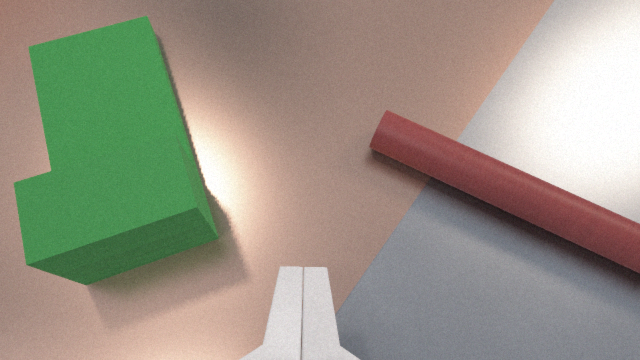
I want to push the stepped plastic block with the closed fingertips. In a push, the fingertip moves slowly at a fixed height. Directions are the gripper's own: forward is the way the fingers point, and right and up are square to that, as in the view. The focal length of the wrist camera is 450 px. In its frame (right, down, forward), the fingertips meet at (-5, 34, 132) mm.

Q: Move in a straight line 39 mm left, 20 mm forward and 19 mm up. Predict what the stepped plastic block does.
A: It slides along with almost no turn.
